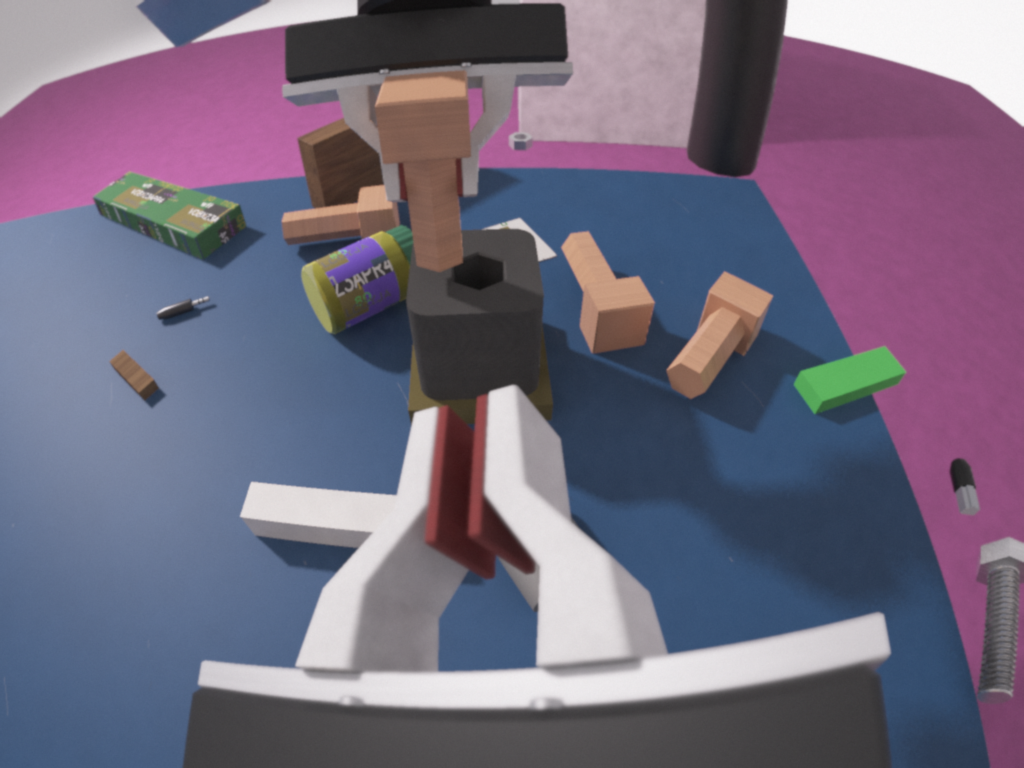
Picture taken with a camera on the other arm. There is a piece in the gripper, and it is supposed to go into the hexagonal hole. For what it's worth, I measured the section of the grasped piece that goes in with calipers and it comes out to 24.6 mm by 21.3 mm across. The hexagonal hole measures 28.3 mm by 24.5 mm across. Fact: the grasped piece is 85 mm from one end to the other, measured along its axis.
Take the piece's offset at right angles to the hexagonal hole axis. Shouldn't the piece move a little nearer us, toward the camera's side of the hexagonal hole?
No
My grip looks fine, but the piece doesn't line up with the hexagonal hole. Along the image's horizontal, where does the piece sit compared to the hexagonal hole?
To the left of it.
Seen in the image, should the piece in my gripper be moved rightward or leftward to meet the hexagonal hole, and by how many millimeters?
Rightward, 18 mm
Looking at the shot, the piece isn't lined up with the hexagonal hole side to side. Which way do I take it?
Right
